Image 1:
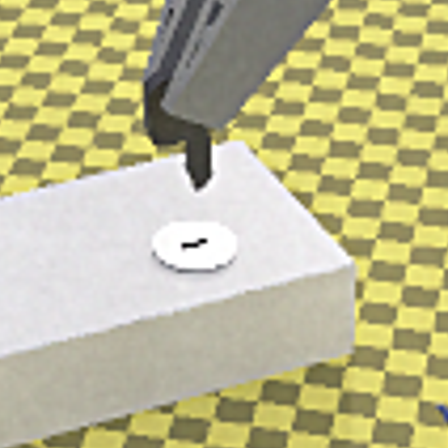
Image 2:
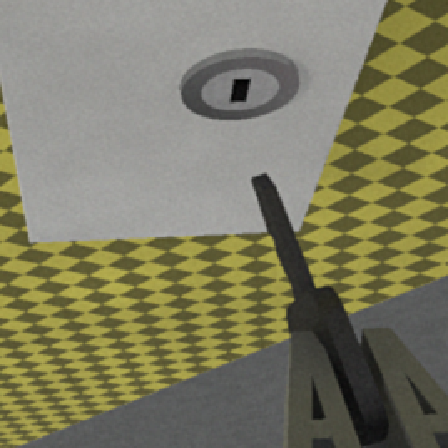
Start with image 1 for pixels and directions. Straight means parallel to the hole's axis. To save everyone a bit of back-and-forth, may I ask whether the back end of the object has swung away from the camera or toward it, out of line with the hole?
Toward

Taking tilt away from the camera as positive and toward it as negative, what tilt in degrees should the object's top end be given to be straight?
+19°

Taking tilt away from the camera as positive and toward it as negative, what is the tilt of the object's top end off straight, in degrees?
-19°

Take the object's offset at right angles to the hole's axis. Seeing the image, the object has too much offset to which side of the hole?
The right

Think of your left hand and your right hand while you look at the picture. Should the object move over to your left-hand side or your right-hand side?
It should move over to the left-hand side.

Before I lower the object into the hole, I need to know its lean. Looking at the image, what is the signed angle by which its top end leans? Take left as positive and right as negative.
3°

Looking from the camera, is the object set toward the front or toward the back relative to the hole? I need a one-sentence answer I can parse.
It is set toward the front.

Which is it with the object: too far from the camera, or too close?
Too close to the camera, 0.8 mm.

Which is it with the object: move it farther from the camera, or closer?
Move it farther from the camera, 0.8 mm.
